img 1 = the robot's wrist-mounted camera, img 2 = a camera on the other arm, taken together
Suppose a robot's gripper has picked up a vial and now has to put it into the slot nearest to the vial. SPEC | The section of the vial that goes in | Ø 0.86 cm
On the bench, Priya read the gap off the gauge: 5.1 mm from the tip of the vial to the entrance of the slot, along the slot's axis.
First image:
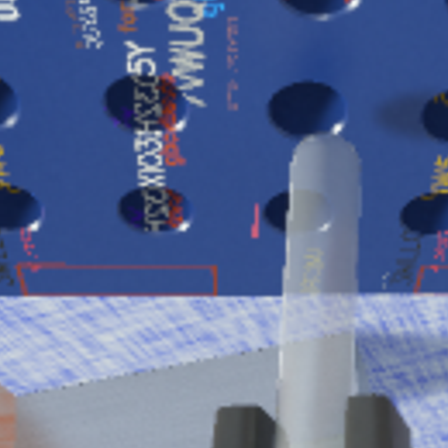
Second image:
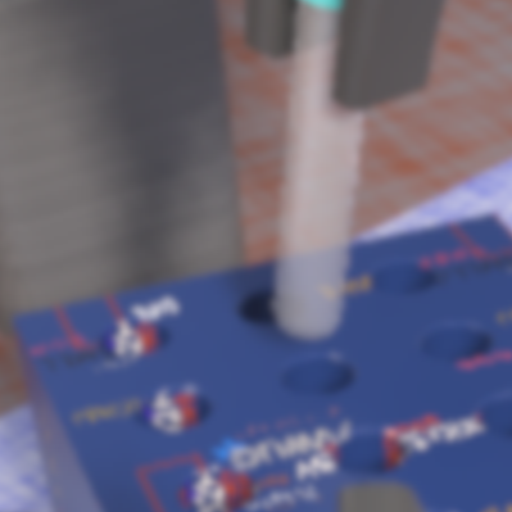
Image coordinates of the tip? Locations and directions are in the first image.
(327, 139)
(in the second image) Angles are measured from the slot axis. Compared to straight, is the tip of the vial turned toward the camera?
No
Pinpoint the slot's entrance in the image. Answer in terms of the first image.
(308, 112)
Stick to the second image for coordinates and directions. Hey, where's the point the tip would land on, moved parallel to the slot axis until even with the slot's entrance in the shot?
(308, 367)
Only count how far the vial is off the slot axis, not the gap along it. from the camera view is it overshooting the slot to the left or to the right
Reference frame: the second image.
to the left
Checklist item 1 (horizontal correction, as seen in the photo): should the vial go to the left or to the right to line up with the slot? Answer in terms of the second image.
Right
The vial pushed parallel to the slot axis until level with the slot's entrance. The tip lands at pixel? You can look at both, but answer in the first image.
(324, 109)
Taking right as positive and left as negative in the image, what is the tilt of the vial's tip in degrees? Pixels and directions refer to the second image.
-9°
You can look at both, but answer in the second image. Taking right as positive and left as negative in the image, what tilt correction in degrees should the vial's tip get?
9°
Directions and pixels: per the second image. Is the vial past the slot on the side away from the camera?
Yes
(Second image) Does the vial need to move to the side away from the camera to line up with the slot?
No
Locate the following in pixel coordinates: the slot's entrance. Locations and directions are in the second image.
(318, 373)
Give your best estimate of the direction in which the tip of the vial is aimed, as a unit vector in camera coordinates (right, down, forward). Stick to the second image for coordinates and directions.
[-0.14, 0.72, 0.68]
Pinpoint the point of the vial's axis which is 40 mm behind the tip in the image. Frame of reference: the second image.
(332, 48)
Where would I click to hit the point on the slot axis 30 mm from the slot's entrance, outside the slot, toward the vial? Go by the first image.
(329, 307)
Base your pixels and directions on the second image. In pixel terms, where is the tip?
(305, 334)
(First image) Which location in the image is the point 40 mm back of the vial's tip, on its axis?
(313, 436)
